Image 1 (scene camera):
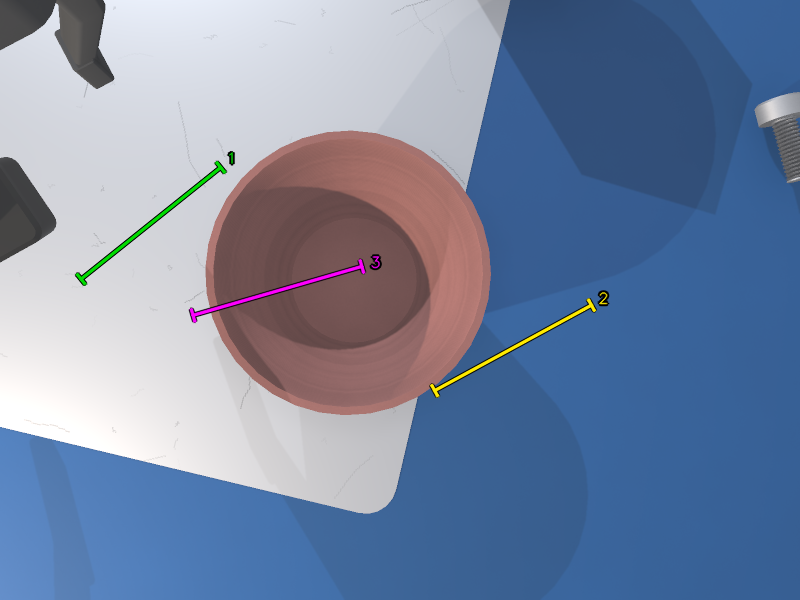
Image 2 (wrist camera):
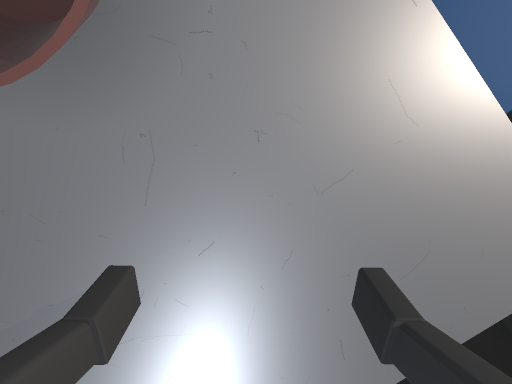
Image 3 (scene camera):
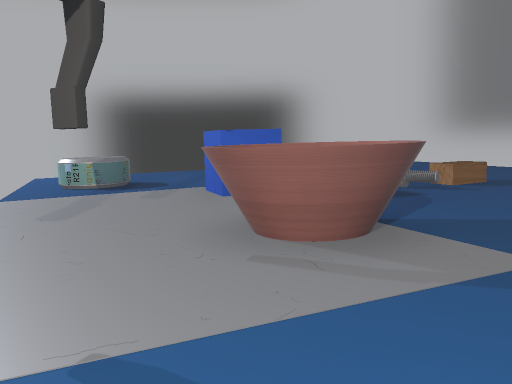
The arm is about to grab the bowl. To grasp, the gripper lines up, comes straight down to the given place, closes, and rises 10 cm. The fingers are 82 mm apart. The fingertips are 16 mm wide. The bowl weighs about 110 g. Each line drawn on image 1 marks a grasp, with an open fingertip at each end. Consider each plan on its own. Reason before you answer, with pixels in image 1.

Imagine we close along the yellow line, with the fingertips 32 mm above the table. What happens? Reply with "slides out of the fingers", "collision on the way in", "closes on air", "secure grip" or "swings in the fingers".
Open fingertips: [434, 390] and [591, 305]
Way in: a finger hits the bowl at [414, 396].
Answer: collision on the way in

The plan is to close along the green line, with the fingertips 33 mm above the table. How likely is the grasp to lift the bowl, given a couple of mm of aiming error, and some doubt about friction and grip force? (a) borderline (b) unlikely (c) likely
Open fingertips: [81, 279] and [220, 167]
Way in: clear.
Between the pads: nothing. They close 8 mm to the side of it.
Answer: b
